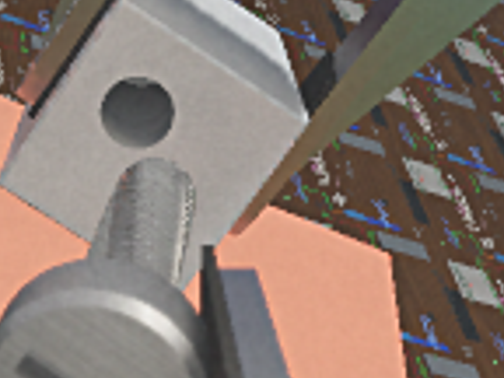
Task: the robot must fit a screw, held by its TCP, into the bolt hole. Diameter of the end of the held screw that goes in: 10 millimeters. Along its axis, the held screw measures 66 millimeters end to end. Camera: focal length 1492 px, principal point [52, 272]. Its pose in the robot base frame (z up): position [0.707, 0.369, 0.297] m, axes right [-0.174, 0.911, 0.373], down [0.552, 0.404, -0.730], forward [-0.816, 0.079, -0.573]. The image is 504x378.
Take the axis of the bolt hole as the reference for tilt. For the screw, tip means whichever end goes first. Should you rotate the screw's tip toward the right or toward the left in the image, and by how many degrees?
Toward the left, 4°
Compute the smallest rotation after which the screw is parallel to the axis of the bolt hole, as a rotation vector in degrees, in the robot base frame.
[-1, 1, 5]
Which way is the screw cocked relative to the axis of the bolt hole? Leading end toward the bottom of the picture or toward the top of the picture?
down
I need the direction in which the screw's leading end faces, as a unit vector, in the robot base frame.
[-0.96, 0.09, -0.26]
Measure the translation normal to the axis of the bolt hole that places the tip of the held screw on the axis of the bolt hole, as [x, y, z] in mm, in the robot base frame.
[0.0, -3.2, 0.1]
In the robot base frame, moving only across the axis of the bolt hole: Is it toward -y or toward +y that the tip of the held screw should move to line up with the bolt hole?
-y
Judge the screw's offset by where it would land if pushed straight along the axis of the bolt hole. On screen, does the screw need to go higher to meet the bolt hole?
Yes
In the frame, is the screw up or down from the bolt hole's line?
It's down from the line in the frame.
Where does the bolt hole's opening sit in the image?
[137, 113]
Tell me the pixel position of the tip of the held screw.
[155, 195]
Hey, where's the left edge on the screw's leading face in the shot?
[116, 193]
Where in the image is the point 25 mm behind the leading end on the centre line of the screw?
[136, 256]
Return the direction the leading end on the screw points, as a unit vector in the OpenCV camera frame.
[0.15, -0.30, 0.94]
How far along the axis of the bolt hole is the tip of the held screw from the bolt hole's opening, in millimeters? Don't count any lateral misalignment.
Can't tell exactly from nearly end-on: probably 23 to 46 mm. A look from the side would help.
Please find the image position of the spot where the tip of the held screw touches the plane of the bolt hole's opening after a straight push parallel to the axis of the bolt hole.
[157, 122]
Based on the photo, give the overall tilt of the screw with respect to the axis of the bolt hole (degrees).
5
